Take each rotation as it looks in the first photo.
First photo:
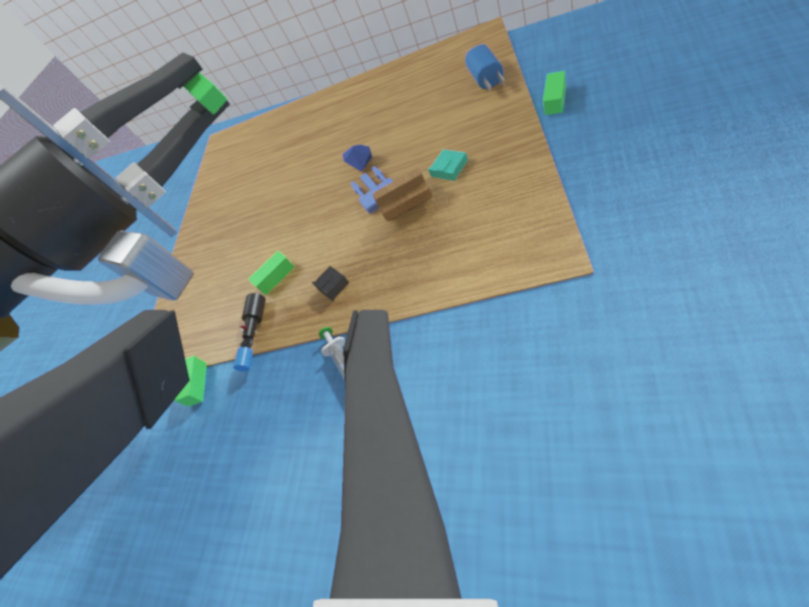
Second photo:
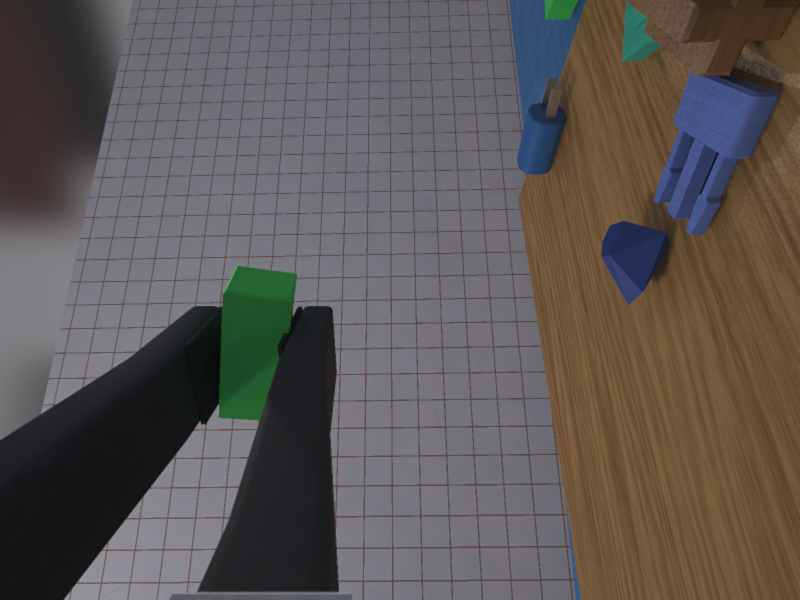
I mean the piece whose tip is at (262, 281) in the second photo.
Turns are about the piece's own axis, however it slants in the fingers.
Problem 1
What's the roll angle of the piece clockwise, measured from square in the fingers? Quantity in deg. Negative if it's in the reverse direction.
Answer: -8

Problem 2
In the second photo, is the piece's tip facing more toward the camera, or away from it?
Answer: toward

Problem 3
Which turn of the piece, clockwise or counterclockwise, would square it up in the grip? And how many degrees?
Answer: clockwise, 8 degrees
